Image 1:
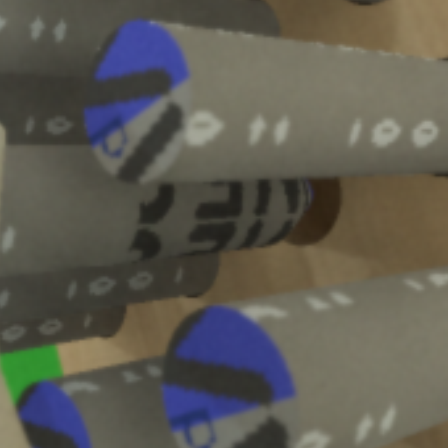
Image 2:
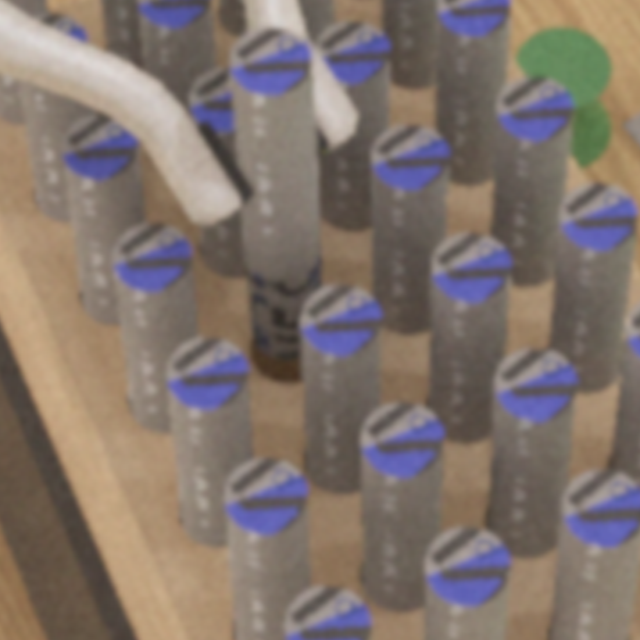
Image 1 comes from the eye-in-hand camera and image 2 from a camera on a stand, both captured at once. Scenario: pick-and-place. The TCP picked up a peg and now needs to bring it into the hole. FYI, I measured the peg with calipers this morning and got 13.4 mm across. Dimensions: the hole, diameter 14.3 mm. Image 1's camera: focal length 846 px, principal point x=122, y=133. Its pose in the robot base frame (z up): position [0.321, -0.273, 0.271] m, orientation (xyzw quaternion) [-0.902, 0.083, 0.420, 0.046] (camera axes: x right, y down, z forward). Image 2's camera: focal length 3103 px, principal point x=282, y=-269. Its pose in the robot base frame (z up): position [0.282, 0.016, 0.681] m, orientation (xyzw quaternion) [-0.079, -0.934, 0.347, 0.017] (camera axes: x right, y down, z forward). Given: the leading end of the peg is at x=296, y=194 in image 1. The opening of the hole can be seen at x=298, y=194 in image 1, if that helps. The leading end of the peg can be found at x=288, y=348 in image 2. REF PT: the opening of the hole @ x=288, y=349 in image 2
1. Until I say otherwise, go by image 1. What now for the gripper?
It's lined up and straight, so push it straight in.
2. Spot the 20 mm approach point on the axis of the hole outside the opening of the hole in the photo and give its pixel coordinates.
x=195, y=199
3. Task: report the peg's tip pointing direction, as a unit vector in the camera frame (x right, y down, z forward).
[0.76, 0.01, 0.65]
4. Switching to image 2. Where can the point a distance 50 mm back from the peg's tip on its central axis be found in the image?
x=280, y=202
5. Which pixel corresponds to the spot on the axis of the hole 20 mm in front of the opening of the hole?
x=286, y=293
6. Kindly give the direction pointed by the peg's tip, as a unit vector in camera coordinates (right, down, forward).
[0.03, 0.65, 0.76]
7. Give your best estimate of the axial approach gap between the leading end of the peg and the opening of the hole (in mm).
0.2 mm
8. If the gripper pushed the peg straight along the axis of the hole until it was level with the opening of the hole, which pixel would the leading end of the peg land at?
x=288, y=349
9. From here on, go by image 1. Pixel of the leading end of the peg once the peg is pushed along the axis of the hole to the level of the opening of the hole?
x=297, y=194
